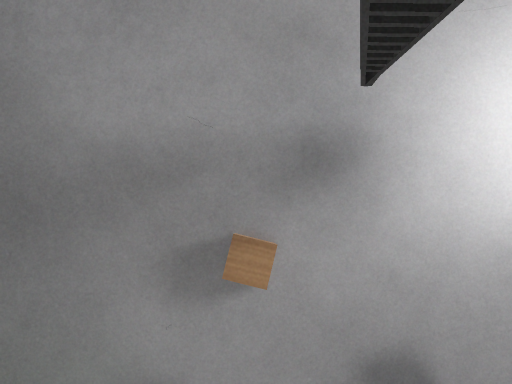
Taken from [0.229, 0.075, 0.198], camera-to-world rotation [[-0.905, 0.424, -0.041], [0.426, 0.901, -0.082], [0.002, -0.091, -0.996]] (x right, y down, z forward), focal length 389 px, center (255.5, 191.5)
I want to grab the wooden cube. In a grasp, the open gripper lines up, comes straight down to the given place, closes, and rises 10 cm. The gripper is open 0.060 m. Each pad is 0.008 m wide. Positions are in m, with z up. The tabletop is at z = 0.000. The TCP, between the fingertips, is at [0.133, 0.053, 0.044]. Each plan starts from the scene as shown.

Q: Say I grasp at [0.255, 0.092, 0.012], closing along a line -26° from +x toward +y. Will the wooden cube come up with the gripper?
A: No

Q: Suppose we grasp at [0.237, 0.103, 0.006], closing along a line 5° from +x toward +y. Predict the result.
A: A finger catches its edge, and pushes it aside.

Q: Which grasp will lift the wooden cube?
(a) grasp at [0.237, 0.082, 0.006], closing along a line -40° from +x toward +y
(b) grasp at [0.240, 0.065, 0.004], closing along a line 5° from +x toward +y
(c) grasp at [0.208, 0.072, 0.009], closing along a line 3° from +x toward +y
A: (a)

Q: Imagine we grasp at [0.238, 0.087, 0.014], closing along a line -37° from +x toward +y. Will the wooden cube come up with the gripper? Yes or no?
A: Yes

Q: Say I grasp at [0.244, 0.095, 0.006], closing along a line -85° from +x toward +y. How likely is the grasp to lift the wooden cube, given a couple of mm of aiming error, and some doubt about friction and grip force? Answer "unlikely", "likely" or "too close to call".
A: unlikely

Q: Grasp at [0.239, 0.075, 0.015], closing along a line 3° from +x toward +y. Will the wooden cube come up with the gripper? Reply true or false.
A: false

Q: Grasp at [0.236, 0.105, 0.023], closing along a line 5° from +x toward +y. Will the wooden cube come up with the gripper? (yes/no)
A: no

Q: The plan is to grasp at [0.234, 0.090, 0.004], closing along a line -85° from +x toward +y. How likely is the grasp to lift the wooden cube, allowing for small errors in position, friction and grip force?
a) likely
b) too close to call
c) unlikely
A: b
